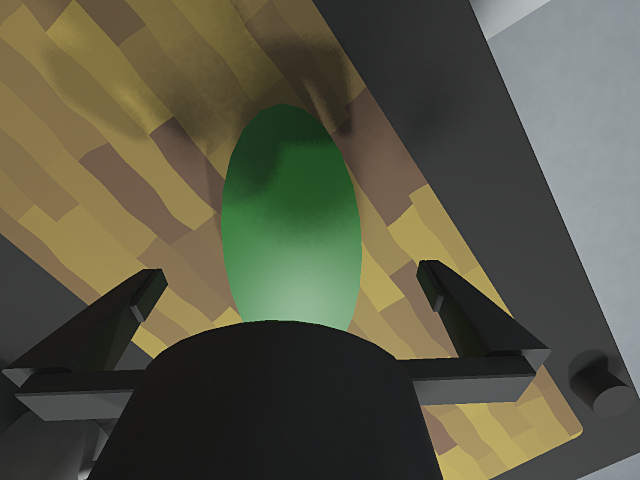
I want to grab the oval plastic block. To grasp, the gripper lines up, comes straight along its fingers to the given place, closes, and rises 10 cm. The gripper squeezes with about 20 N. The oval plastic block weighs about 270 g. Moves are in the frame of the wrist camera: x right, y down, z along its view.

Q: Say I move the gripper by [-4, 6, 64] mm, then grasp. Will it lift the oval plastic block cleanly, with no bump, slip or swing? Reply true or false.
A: true

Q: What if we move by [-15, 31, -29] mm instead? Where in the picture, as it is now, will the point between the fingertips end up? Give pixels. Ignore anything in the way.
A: [235, 383]

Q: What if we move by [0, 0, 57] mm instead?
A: [301, 261]
